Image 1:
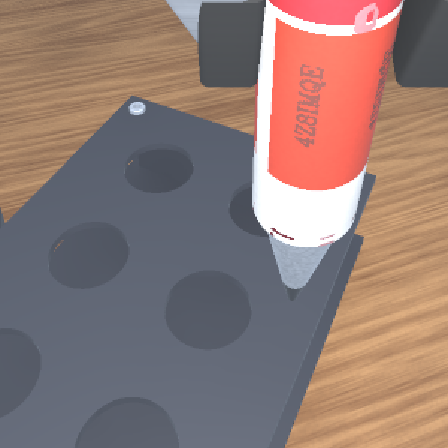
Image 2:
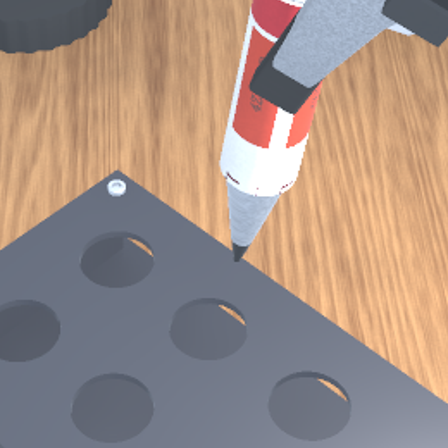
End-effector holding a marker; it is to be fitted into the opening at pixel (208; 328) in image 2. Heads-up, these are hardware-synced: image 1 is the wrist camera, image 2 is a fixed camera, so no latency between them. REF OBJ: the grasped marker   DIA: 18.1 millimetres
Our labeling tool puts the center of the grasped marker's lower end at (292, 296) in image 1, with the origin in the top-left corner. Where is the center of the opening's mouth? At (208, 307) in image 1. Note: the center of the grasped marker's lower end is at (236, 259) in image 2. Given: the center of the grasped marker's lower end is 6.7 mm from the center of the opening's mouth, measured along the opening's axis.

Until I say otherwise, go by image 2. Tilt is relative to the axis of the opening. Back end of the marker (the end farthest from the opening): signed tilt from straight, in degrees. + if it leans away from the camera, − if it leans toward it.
-3°
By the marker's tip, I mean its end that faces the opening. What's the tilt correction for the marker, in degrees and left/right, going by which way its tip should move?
7° right
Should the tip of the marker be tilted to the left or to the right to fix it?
The tip should be tilted to the right.
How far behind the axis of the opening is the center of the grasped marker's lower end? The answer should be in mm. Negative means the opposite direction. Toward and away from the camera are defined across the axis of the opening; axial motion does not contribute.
17
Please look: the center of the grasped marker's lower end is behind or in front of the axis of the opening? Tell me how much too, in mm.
behind, 17 mm
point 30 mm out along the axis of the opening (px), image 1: (206, 215)
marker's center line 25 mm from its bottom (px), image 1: (300, 231)
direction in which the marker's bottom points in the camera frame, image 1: [0.02, 0.74, 0.67]
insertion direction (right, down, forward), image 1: [0.00, 0.82, 0.57]
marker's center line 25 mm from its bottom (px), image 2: (252, 193)
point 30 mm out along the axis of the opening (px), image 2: (210, 245)
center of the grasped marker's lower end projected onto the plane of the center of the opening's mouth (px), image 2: (236, 277)
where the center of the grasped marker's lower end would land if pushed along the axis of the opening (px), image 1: (290, 315)
